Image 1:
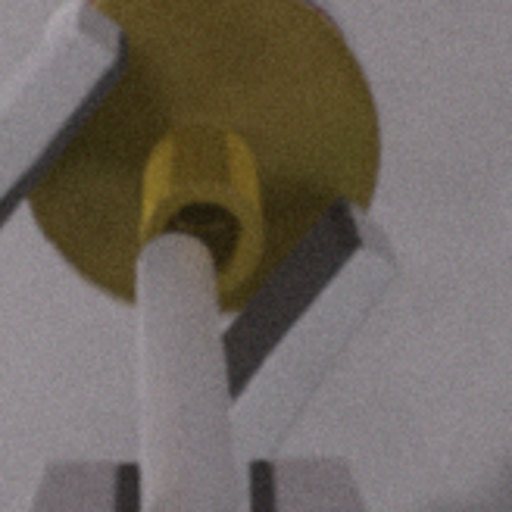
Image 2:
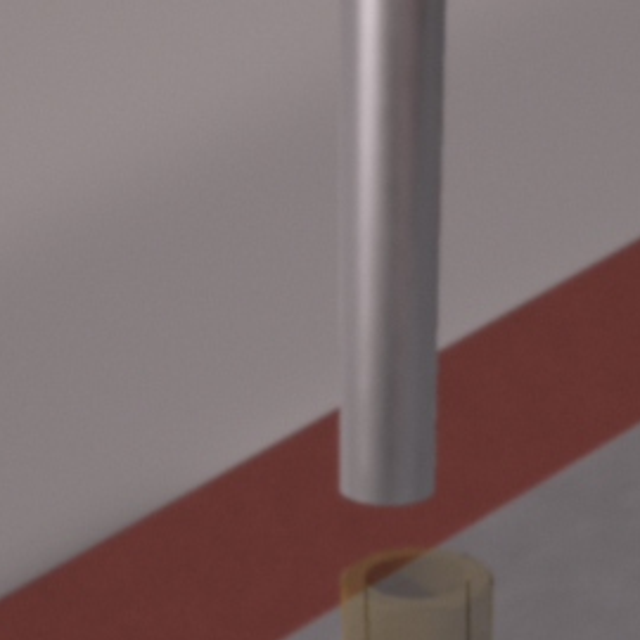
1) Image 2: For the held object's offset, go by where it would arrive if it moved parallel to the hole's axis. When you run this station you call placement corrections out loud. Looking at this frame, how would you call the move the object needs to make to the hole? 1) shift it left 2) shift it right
2
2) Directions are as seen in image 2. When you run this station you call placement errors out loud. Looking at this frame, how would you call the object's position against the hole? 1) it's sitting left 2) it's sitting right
1
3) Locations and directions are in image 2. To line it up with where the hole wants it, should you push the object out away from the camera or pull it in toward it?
Push out
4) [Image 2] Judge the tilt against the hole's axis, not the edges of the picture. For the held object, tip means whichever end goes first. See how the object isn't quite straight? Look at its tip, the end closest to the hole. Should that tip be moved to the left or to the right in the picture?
Right
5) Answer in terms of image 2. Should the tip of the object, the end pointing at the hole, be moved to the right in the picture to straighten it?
Yes
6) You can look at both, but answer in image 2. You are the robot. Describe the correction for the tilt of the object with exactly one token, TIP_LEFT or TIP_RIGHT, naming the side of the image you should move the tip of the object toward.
TIP_RIGHT
